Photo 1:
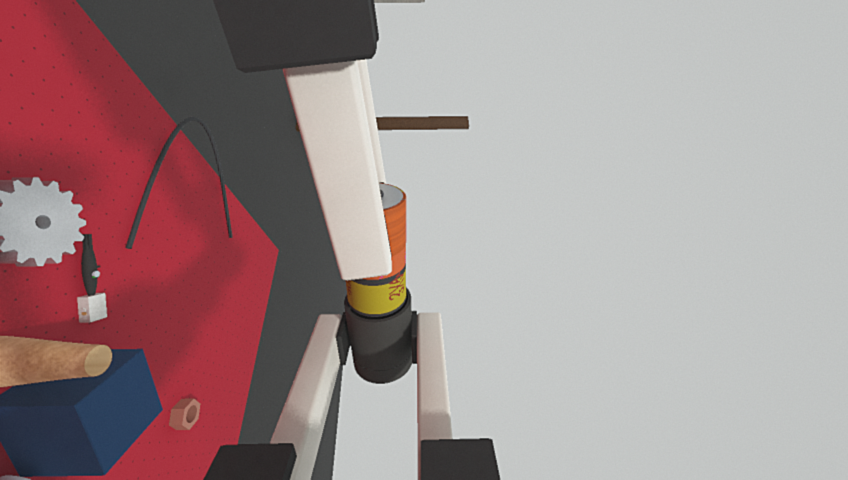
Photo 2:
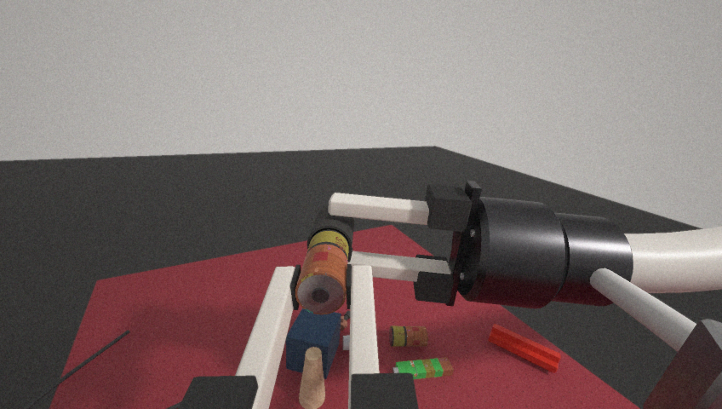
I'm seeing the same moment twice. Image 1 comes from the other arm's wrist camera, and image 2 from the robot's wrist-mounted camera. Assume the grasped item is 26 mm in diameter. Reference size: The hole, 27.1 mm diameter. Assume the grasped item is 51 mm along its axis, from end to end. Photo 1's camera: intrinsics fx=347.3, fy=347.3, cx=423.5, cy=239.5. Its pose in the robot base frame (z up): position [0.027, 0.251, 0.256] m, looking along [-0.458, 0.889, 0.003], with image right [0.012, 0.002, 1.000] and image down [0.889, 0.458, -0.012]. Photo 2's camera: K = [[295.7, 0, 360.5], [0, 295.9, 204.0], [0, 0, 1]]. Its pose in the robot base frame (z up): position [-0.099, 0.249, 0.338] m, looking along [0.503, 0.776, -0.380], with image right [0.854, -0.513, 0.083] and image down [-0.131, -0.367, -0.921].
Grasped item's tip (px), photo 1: (377, 296)
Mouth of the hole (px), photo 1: (378, 298)
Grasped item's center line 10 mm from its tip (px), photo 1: (376, 279)
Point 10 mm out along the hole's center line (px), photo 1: (376, 280)
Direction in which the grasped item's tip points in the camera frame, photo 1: [-0.03, 0.84, 0.53]
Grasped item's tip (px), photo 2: (329, 247)
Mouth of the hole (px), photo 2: (329, 246)
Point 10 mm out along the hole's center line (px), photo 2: (327, 253)
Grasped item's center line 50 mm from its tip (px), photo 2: (320, 294)
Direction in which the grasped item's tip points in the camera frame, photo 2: [-0.01, -0.35, 0.94]
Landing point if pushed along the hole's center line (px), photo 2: (329, 246)
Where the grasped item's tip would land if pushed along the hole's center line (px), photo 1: (377, 298)
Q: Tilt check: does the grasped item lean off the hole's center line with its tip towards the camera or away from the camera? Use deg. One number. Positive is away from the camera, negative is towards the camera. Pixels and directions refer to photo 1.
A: 2
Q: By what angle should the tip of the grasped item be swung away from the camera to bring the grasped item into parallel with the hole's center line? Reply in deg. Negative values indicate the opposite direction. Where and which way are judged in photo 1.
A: -2
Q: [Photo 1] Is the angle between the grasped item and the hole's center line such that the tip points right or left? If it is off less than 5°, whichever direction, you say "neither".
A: neither
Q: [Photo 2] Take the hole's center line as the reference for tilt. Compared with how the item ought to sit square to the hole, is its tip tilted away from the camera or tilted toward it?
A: Away from the camera
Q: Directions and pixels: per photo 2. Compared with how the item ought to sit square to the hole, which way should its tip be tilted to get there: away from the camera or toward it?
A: Toward it
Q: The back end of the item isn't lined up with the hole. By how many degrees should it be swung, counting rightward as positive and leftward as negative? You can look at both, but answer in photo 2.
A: -2°
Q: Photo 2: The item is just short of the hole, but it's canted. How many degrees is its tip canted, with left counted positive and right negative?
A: +2°
